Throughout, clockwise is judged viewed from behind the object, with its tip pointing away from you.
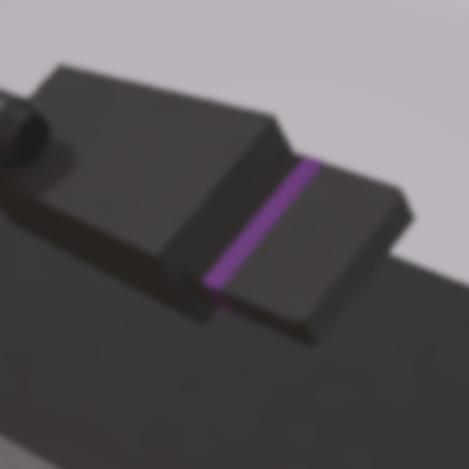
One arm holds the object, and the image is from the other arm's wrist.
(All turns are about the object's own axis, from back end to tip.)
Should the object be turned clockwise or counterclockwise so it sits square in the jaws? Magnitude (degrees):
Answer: 22.4° clockwise

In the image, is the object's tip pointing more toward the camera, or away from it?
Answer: toward

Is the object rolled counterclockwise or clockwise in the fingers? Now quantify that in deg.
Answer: 22.4° counterclockwise
